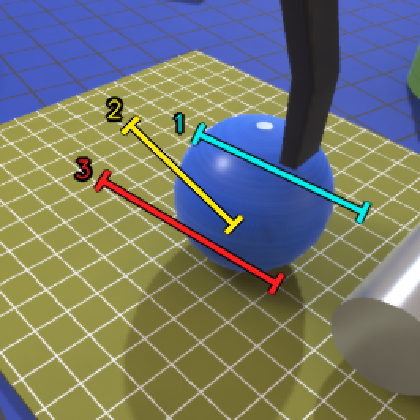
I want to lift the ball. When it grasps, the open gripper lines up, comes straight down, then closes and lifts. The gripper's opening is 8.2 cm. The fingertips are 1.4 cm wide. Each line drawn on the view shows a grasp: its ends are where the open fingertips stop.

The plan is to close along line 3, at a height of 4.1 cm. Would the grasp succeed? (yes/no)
no
